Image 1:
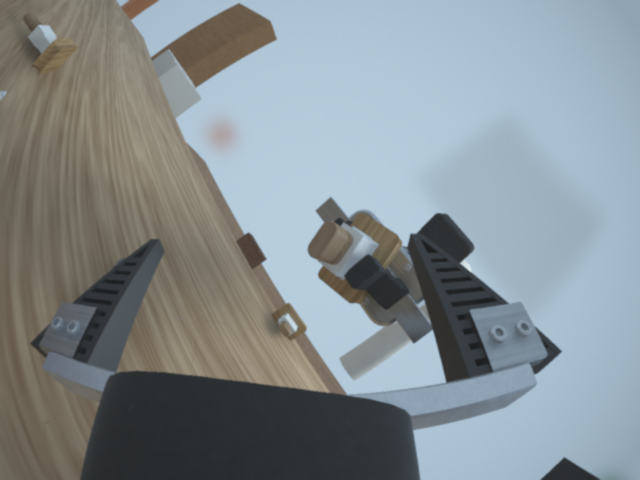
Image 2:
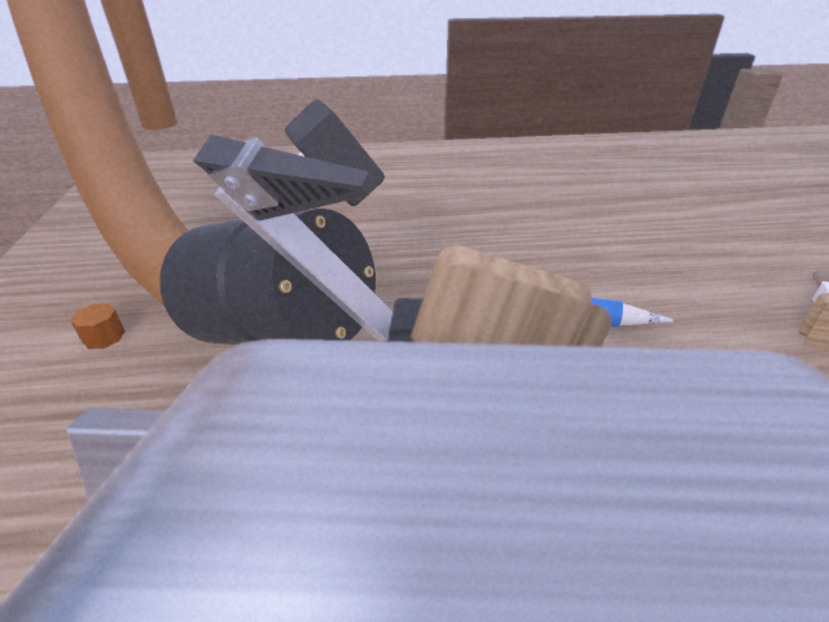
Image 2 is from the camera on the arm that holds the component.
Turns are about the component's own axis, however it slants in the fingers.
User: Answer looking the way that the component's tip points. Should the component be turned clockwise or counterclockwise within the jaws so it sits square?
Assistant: Counterclockwise

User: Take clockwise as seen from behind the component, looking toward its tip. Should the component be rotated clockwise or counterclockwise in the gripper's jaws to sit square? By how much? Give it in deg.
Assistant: 16 degrees counterclockwise
